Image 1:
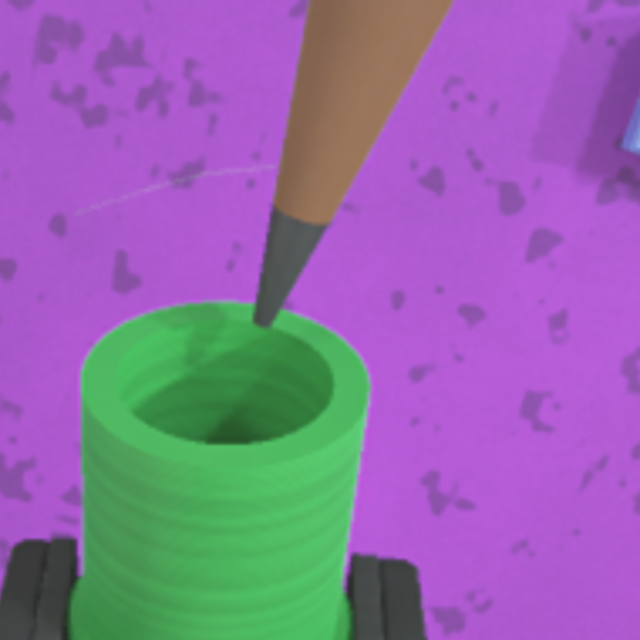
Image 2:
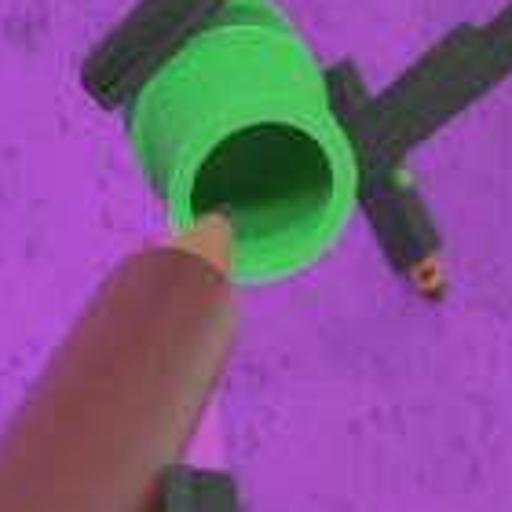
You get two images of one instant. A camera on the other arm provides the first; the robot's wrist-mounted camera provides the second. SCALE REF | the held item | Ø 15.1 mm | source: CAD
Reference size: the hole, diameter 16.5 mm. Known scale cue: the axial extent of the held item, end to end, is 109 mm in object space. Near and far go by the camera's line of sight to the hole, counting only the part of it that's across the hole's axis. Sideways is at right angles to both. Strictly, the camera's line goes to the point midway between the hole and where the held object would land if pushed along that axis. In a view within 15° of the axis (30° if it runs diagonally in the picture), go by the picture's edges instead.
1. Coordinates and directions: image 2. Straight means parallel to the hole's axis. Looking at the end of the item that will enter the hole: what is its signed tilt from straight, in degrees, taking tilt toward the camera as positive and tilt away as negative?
-11°

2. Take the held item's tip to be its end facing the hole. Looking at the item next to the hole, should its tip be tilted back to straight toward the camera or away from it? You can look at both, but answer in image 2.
Its tip should be tilted back toward the camera.

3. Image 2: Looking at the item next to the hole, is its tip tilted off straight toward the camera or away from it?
Its tip is tilted off away from the camera.

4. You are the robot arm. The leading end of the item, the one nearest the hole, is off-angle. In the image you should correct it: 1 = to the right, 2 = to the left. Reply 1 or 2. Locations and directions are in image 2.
2

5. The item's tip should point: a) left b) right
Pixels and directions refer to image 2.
a

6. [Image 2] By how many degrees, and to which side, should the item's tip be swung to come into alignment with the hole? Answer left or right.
15 degrees, left

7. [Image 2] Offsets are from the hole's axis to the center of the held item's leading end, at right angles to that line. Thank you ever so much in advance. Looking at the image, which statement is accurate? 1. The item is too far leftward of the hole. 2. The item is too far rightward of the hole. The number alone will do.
1

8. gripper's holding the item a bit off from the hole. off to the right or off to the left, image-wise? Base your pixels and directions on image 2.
to the left

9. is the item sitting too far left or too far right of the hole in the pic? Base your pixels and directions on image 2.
too far left
